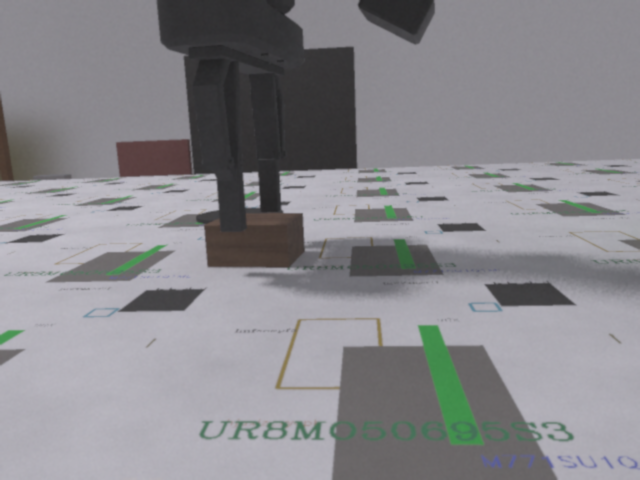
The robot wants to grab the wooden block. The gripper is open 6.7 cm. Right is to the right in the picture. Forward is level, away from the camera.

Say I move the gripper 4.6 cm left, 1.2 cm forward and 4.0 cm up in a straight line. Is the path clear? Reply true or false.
true
